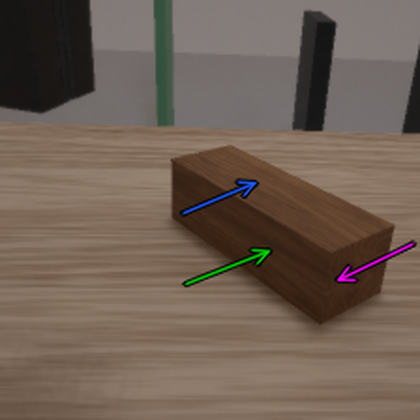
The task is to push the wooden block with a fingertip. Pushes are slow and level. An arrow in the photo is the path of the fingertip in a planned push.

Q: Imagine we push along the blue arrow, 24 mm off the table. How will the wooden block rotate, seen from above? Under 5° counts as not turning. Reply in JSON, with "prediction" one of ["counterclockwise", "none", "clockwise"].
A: {"prediction": "clockwise"}
